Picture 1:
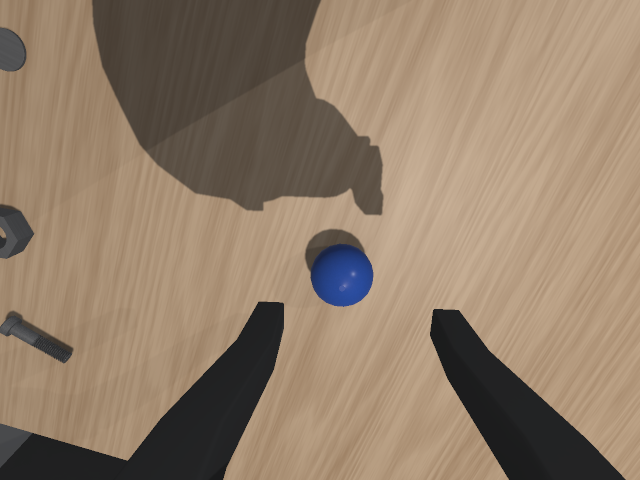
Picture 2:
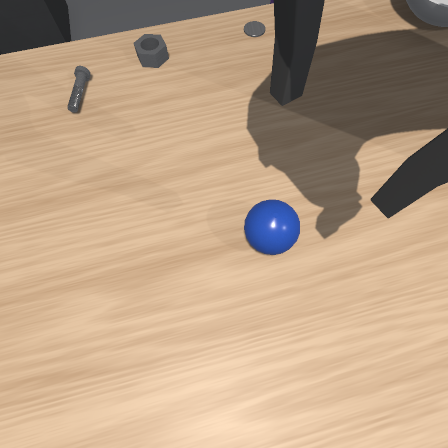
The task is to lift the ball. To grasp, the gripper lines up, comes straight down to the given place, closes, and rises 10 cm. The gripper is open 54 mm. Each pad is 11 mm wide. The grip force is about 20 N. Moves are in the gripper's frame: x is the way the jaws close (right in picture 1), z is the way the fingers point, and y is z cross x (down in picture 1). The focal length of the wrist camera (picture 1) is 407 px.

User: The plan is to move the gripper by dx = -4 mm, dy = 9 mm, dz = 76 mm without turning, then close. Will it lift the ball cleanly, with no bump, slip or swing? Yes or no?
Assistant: Yes

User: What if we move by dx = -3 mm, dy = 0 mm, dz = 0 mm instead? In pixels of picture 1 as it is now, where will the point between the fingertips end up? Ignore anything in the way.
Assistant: (349, 319)

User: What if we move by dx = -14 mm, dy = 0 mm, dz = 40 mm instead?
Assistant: (321, 274)
